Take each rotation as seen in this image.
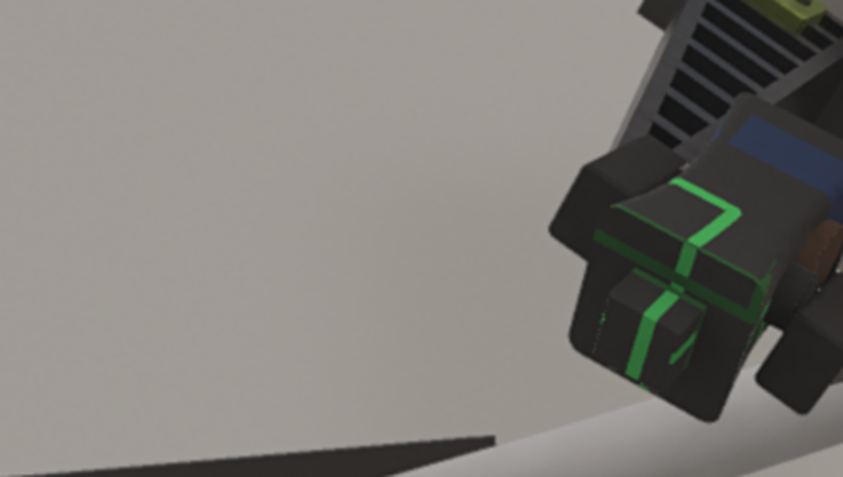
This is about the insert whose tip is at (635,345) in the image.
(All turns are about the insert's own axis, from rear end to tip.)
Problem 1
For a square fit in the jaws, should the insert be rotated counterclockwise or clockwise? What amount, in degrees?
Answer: Clockwise, 9.2°
